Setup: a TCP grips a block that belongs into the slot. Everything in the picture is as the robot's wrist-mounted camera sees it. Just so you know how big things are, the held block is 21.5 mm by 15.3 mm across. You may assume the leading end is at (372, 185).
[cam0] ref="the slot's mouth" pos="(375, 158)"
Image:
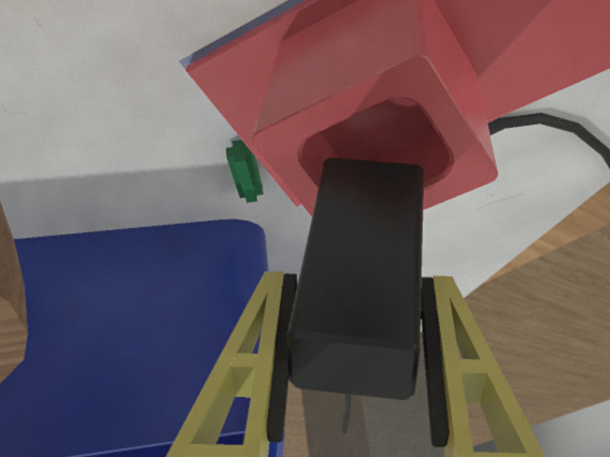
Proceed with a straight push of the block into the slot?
Not yet. Swing the block's rear end 3.4 degrees right and 2.1 degrees toward the camera, pivoting on its leading end. Twist it 32.2 degrees counterclockwise, as seen from its rear end. Shift the block 5.1 mm toward the camera. Then push it straight in.
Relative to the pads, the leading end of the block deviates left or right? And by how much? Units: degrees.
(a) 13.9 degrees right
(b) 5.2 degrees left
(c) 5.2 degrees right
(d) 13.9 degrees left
c
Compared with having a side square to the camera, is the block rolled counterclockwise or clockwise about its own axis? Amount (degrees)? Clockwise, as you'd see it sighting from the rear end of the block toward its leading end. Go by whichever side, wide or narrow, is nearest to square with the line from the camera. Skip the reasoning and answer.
3.0 degrees counterclockwise
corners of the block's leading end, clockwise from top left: (327, 157), (420, 165), (416, 212), (327, 204)
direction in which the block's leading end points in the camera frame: [0.11, -0.55, 0.83]
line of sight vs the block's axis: 41.5 degrees
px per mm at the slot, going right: 4.6
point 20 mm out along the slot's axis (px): (373, 220)
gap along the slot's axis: 3.0 mm
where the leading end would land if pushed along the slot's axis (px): (373, 176)
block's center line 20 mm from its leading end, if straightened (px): (371, 251)
